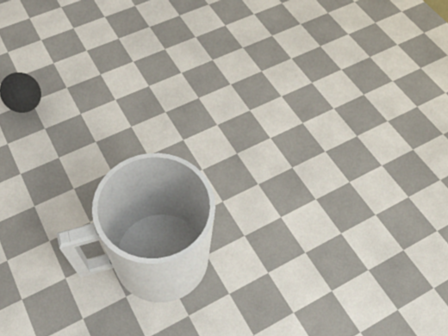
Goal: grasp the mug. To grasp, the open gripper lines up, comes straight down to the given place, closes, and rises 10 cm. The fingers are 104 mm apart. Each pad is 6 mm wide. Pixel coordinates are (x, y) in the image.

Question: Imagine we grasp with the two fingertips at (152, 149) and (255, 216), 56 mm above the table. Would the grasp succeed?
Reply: No
